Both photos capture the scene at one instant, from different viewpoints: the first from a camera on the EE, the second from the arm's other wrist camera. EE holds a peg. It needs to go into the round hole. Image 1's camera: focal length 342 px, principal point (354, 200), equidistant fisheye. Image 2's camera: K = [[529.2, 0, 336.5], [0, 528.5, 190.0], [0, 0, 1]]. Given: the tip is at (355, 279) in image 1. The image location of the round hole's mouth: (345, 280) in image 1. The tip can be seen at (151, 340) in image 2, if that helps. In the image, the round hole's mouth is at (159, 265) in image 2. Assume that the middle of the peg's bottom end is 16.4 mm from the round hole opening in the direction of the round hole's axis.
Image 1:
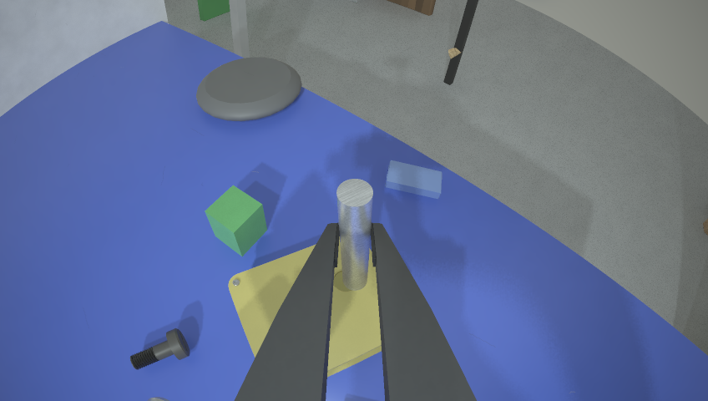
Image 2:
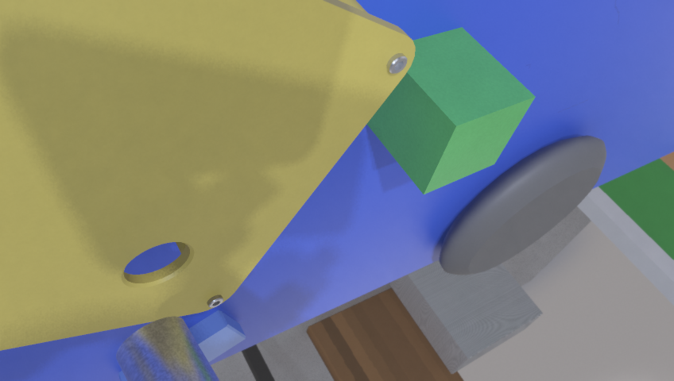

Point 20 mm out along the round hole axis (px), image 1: (348, 264)
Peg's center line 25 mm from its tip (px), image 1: (355, 256)
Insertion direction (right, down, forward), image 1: [-0.10, 0.61, 0.79]
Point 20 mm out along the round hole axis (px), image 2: (196, 346)
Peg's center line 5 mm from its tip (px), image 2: (163, 362)
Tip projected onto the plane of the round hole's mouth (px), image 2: (122, 270)
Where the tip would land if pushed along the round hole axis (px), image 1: (352, 291)

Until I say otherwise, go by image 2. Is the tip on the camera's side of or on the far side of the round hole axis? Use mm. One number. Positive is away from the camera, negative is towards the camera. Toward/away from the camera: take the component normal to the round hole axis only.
-4.1

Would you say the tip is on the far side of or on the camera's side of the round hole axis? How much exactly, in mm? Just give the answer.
4.1 mm to the camera's side

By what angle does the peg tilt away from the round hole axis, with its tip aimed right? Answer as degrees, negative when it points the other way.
-5

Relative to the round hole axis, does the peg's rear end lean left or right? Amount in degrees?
5° right

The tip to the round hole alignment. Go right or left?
Right

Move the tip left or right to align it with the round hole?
Right

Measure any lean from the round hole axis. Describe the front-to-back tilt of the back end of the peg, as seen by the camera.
Leaning toward the camera

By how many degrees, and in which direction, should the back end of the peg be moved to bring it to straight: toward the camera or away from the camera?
2°, away from the camera
